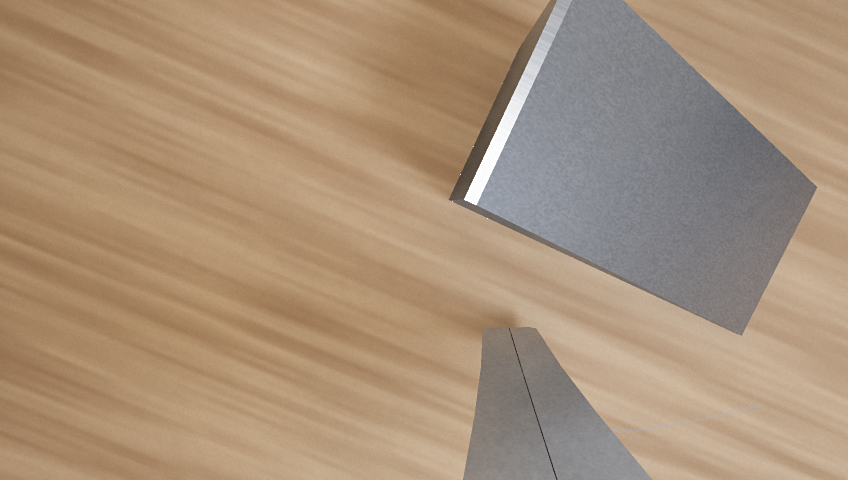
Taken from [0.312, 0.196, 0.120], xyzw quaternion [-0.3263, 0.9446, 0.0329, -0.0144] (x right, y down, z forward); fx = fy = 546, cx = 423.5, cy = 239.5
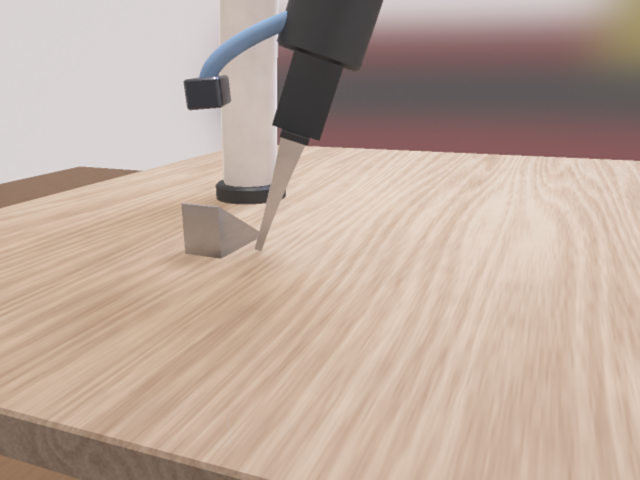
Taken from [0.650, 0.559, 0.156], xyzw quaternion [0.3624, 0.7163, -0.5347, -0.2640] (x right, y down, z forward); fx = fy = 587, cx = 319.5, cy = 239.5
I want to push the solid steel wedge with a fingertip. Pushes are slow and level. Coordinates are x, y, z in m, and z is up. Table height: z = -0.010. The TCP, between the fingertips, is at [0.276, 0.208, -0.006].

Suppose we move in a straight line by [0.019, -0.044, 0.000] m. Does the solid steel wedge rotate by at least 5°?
Yes.
